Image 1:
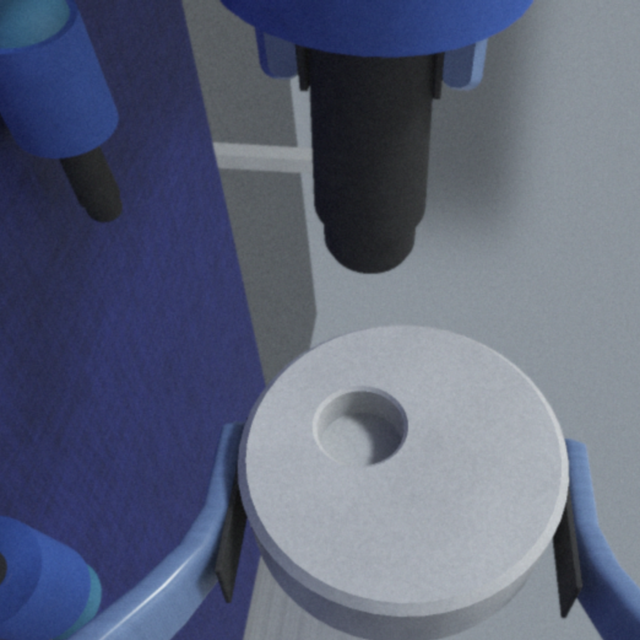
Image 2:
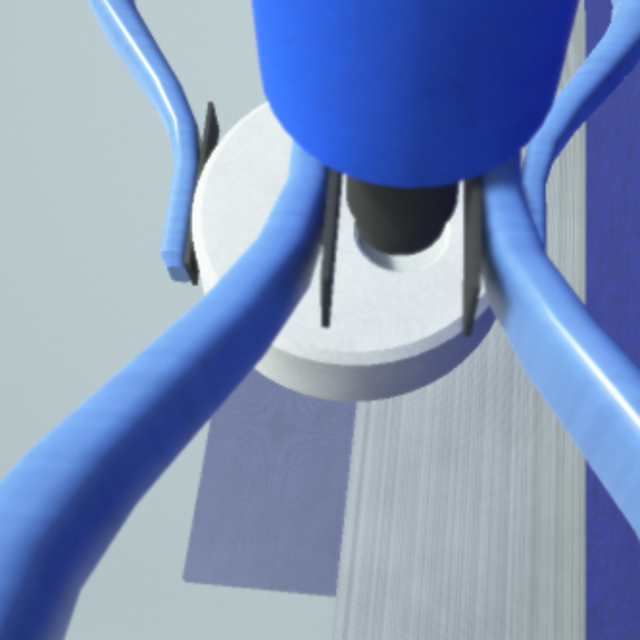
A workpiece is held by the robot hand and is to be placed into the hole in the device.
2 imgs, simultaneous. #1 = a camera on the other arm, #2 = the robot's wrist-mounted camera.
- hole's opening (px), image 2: (401, 229)
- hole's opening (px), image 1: (360, 425)
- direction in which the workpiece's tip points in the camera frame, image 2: [-0.04, 0.60, 0.80]
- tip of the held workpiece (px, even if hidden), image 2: (400, 218)
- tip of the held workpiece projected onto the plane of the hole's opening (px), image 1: (369, 359)
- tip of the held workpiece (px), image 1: (369, 245)
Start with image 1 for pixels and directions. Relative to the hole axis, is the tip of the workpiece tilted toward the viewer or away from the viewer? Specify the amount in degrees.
toward, 1°
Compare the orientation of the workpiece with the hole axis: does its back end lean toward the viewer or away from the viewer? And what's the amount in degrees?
away, 1°
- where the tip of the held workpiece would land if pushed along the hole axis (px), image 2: (393, 305)
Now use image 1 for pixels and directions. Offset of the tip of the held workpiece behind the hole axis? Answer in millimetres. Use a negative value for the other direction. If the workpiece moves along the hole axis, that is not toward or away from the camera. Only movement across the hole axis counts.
13.0
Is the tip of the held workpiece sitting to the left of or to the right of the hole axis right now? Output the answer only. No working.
right
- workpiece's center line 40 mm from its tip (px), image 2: (411, 36)
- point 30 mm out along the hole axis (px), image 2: (410, 122)
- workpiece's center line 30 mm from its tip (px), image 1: (372, 26)
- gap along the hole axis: 26.4 mm
